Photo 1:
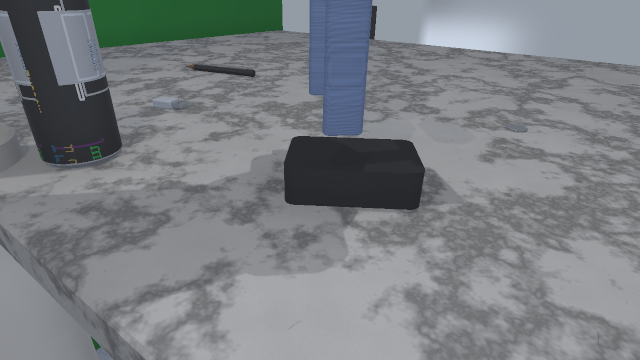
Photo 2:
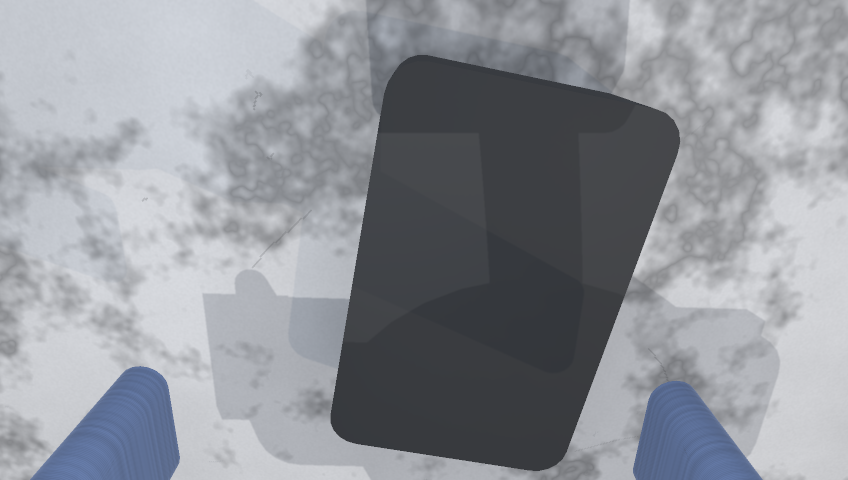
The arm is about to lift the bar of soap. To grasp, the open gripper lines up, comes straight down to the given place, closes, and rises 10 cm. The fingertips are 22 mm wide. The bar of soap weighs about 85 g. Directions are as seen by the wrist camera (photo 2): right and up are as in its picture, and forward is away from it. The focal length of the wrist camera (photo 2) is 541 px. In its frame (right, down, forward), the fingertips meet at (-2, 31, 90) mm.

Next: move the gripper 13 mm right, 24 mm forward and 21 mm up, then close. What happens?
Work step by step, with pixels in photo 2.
Open fingertips: (291, 280) and (655, 290)
Their height above the table: 17 mm
Way in: clear.
The fingers overlap it by 7 mm from their tips.
Width at the pads: 55 mm
Once gripped, the pads press on it about 10° from head-on.
Weight: about 85 g
Center of mass: (481, 271), 1 mm horizontally from the middle of where it's gripped
The pads can hold that.
Answer: It's held firmly, and lifts cleanly.

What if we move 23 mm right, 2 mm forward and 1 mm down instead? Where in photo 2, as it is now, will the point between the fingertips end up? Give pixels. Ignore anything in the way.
(545, 423)

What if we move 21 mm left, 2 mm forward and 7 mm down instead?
(287, 461)
